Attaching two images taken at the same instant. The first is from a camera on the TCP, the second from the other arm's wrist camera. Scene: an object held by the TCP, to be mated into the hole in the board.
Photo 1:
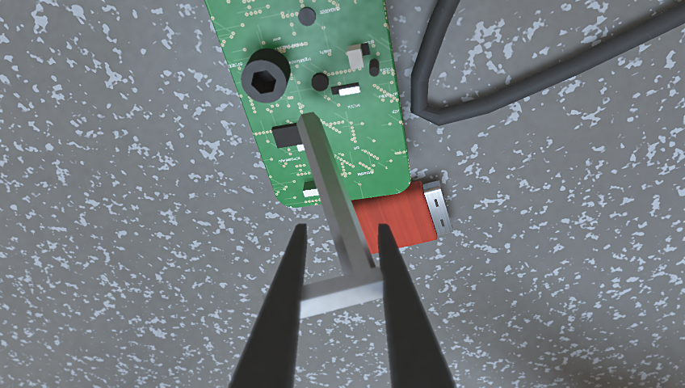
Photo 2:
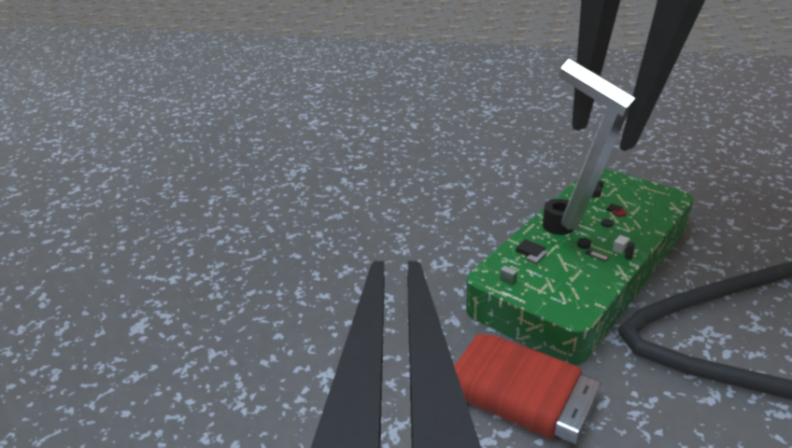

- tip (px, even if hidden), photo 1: (308, 120)
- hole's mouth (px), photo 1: (263, 82)
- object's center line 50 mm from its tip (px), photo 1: (347, 234)
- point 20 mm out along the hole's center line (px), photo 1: (251, 111)
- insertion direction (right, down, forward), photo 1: [0.05, -0.60, 0.80]
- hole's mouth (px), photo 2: (560, 206)
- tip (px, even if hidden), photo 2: (569, 223)
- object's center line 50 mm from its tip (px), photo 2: (605, 136)
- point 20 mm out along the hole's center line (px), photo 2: (565, 167)
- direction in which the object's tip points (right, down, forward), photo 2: [-0.03, 0.62, 0.78]
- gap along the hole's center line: 3.0 mm
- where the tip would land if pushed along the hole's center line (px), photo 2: (569, 229)
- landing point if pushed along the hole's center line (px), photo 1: (309, 116)
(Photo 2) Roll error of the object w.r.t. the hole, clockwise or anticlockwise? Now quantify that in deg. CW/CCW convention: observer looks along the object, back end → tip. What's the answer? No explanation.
clockwise, 8°
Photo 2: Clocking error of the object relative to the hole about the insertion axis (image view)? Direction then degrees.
CW 8 deg
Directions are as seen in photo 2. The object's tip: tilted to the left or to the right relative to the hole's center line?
left
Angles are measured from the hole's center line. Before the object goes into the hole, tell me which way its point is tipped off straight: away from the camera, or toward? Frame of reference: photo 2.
Away
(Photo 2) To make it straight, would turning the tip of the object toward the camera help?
Yes
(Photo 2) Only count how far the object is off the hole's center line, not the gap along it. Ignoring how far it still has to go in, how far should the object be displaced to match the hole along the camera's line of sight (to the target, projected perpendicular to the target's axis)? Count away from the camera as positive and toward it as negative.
+17.6 mm
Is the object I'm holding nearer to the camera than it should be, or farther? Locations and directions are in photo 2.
It's nearer than it should be.
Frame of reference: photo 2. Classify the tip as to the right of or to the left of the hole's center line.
right
